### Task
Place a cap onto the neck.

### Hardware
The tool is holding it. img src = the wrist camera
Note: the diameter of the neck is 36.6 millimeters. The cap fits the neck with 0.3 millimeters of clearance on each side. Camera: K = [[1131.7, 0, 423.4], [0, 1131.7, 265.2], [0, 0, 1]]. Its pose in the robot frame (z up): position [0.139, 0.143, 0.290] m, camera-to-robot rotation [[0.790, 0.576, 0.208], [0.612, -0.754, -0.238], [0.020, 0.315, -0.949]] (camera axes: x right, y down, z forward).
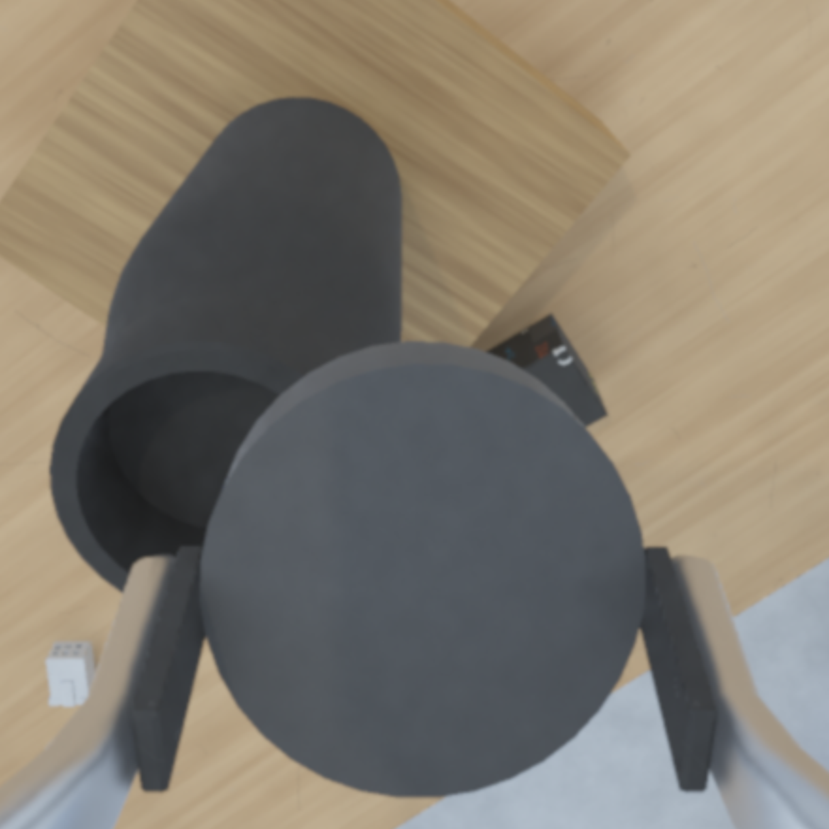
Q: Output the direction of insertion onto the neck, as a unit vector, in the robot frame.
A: [0.00, 0.00, -1.00]
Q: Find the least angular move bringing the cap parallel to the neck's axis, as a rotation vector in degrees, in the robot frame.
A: [12, 6, 0]
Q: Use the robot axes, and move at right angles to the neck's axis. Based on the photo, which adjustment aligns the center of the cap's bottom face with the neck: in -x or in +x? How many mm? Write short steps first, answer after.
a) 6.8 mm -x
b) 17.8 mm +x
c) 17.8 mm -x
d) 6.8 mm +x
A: Move right ≈ -23.7 mm, along [0.88, 0.47, 0.00]
Move away from the camera ≈ 6.6 mm, along [0.47, -0.88, 0.00]
x: -23.7 × 0.88 + 6.6 × 0.47 = -17.8 mm
Final answer: c
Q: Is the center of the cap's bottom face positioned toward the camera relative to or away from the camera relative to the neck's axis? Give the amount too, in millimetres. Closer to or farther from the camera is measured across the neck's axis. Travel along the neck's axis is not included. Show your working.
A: Leading end at (417, 536), neck at (205, 488)
Gap along the axis ≈ 14.9 mm
Pushed straight on, it lands at (415, 466)
Its miss has a component of 50.7 px toward the camera
Scale that way ≈ 7.64 px/mm
Offset = 50.7 / 7.64 = 6.6 mm
Final answer: toward, 6.6 mm
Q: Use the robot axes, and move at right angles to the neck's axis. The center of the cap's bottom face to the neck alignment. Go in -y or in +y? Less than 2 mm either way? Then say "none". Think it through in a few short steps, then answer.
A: Move right ≈ -23.7 mm, along [0.88, 0.47, 0.00]
Move away from the camera ≈ 6.6 mm, along [0.47, -0.88, 0.00]
y: -23.7 × 0.47 + 6.6 × -0.88 = -16.9 mm
Final answer: -y
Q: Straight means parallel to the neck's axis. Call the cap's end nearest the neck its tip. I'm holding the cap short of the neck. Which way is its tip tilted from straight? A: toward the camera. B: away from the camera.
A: B
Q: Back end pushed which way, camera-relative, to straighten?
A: Away from the camera.
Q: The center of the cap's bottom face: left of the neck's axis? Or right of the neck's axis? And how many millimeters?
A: right, 23.7 mm
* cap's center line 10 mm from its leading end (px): (423, 570)
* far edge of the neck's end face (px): (190, 615)
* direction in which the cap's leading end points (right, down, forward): [-0.06, -0.09, 0.99]
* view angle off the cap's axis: 19°
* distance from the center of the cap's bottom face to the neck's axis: 24.6 mm
